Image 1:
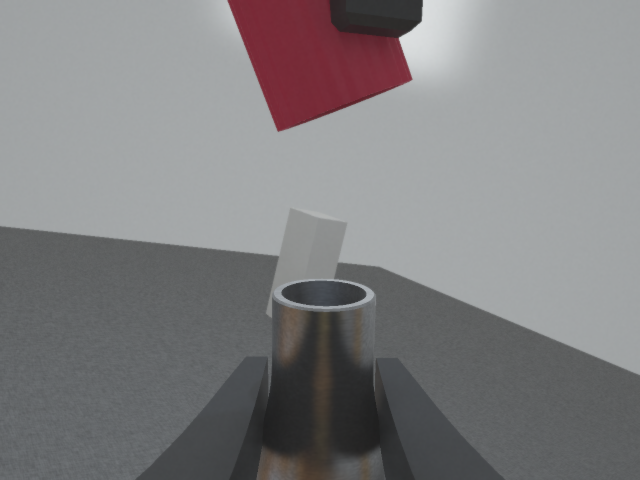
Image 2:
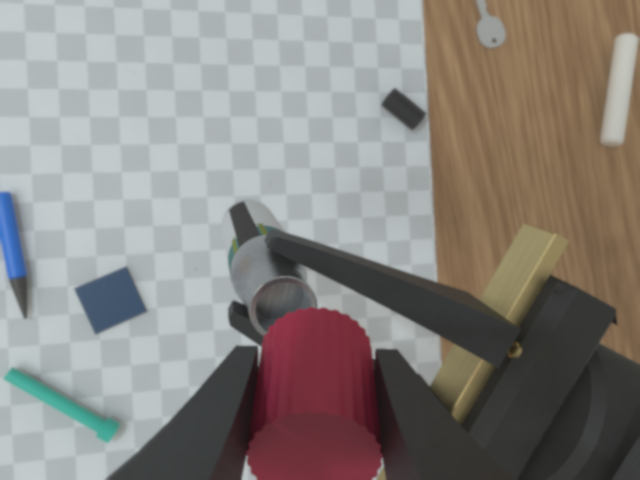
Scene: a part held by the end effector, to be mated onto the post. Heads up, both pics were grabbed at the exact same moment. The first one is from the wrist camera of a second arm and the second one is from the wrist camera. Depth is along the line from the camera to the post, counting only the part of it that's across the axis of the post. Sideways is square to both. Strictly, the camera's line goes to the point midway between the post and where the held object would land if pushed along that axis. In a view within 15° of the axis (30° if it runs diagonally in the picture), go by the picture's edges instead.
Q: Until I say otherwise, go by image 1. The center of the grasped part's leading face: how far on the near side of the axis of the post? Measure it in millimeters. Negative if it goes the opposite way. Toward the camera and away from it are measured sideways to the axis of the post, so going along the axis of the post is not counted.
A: 1.3
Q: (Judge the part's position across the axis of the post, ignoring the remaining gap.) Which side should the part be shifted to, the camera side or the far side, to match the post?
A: The far side, 1.3 mm.
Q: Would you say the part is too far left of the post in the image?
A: No
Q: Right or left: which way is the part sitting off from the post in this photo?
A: right
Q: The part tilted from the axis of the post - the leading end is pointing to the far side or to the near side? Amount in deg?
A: near side, 1°
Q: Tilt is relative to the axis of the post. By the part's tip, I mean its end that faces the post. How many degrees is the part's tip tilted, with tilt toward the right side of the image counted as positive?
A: 22°
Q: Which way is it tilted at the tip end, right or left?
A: right
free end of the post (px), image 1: (323, 292)
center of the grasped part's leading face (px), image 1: (344, 106)
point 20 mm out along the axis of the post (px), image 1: (326, 179)
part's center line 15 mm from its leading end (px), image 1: (311, 15)
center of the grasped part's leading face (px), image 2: (316, 350)
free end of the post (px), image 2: (283, 309)
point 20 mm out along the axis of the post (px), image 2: (295, 337)
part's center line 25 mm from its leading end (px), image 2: (314, 447)
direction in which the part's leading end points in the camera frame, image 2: [0.01, -0.51, 0.86]
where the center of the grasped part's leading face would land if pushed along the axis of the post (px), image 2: (293, 302)
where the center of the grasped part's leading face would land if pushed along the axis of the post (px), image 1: (339, 295)
